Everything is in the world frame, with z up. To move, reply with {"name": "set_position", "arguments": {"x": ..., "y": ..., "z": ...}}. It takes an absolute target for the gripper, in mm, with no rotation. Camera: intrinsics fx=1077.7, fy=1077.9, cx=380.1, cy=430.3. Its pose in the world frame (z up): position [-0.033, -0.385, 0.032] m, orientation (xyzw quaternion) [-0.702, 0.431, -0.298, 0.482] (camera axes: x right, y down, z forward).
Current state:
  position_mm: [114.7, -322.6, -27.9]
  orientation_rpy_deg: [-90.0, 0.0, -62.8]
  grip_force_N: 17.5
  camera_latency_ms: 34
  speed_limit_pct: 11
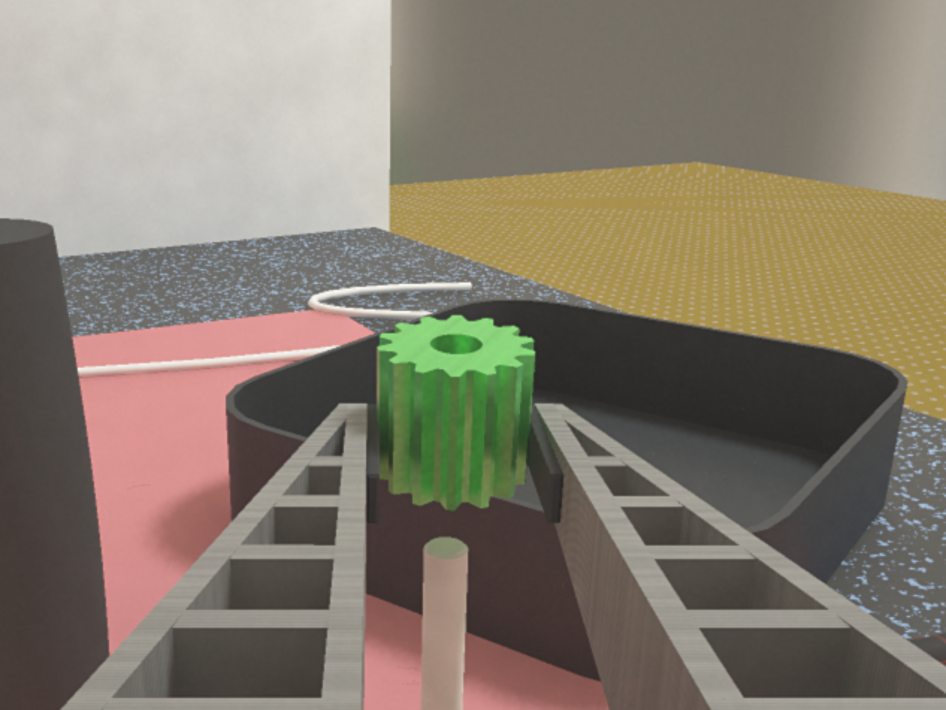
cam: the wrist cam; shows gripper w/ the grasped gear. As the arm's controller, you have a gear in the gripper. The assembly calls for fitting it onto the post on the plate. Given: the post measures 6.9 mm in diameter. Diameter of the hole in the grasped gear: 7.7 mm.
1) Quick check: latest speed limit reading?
11%
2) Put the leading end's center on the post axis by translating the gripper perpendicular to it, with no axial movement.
{"name": "set_position", "arguments": {"x": 111.0, "y": -323.6, "z": -27.9}}
